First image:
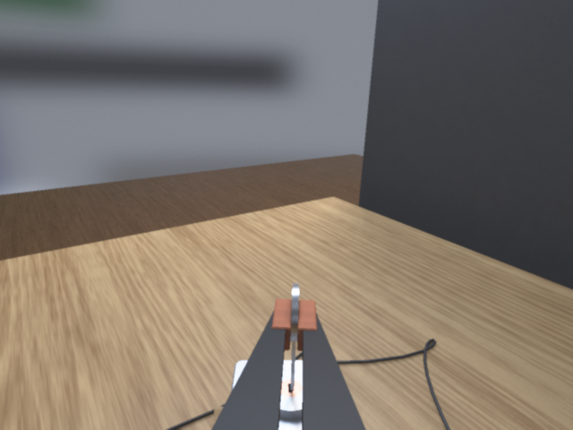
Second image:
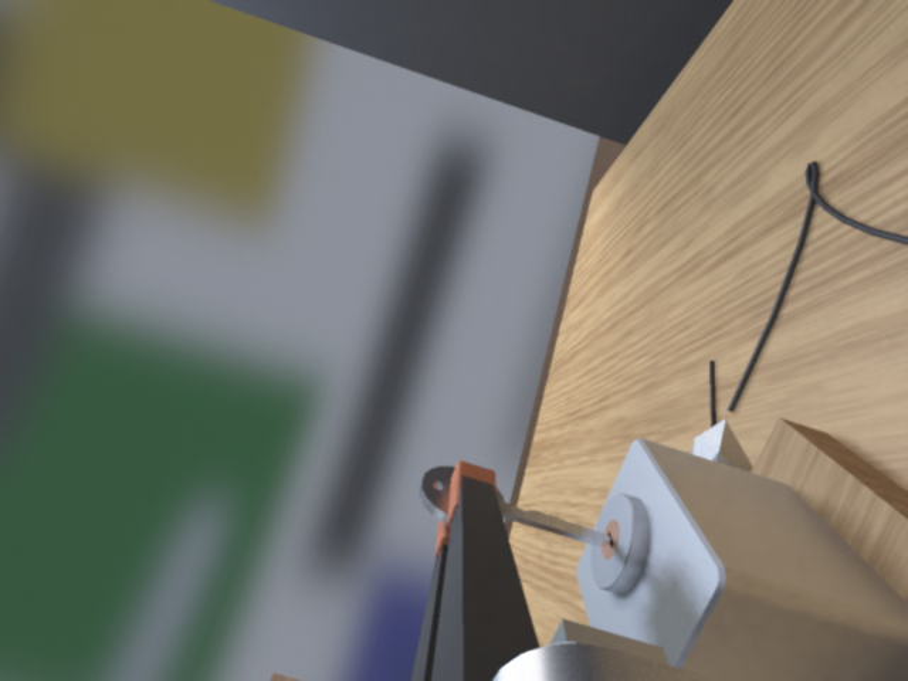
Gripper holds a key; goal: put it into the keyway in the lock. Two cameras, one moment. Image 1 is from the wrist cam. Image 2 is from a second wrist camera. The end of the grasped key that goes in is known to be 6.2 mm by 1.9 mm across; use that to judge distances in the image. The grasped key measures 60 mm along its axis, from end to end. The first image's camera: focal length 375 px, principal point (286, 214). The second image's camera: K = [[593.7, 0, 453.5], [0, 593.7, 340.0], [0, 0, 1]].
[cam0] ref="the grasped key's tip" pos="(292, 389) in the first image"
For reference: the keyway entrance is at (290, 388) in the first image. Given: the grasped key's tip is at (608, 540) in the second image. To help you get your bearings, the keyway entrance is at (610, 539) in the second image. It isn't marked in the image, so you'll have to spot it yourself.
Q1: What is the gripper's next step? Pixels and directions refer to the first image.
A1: Turn the key 4° anticlockwise, as seen from its rear end. Move the key 1.1 mm to the left and 2.4 mm further from the camera. Then push it straight in.
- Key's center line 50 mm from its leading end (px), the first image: (295, 305)
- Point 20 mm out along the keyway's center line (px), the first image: (291, 356)
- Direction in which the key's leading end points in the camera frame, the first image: [-0.02, 0.94, 0.34]
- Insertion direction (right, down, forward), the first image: [-0.03, 0.94, 0.34]
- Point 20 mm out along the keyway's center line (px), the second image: (549, 521)
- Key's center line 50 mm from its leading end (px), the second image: (451, 493)
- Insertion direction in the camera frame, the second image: [0.95, 0.30, 0.06]
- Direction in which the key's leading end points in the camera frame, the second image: [0.95, 0.30, 0.06]
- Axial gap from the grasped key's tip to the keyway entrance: 1.5 mm
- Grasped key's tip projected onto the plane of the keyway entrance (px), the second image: (613, 542)
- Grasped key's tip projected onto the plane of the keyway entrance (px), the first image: (292, 391)
